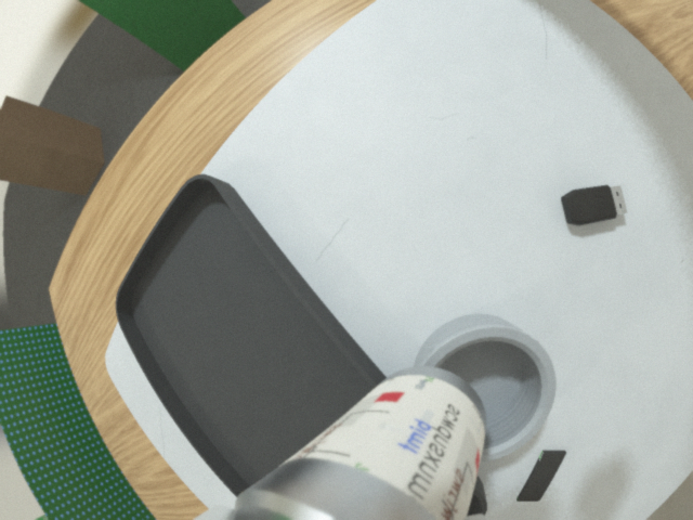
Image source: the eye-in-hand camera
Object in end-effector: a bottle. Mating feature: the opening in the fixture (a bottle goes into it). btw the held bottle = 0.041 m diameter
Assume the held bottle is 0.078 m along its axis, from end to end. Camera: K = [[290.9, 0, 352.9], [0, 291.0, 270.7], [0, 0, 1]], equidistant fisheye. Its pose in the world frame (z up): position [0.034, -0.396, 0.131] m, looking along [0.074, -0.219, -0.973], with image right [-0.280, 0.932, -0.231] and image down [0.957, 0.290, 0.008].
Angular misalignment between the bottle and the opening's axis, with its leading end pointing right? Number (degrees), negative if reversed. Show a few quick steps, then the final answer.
Leading end at [427, 419]
30 mm back along its center line: [394, 472]
If it were straight, that would be at [426, 474]
The difference has a component of 30.7 px left
At about 3.91 px/mm, that's 30.7 / 3.91 = 7.9 mm
Its tail end leans asin(7.9 / 30) = 15° that way, so its leading end points right
Answer: +15

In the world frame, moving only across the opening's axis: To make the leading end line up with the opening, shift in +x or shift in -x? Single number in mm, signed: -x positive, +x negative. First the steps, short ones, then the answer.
Move right ≈ 22.0 mm, along [-0.56, 0.83, 0.00]
Move away from the camera ≈ 5.4 mm, along [0.83, 0.56, 0.00]
x: 22.0 × -0.56 + 5.4 × 0.83 = -7.8 mm
Answer: +7.8

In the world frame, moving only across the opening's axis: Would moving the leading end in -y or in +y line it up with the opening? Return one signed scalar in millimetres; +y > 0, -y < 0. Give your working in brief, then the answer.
Move right ≈ 22.0 mm, along [-0.56, 0.83, 0.00]
Move away from the camera ≈ 5.4 mm, along [0.83, 0.56, 0.00]
y: 22.0 × 0.83 + 5.4 × 0.56 = 21.3 mm
Answer: +21.3

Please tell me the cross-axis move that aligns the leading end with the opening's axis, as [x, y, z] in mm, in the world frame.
[-7.8, 21.2, 0.0]

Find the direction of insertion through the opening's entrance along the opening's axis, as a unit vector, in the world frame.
[0.00, 0.00, -1.00]

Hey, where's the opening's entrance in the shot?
[486, 402]

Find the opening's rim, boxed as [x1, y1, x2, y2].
[424, 342, 543, 452]

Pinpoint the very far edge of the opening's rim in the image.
[494, 449]

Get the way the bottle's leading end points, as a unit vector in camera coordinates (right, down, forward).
[0.48, -0.04, 0.88]

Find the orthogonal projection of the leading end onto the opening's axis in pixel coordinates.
[492, 415]

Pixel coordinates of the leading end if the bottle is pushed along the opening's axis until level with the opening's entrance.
[427, 405]

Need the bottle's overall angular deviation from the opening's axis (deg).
15 deg
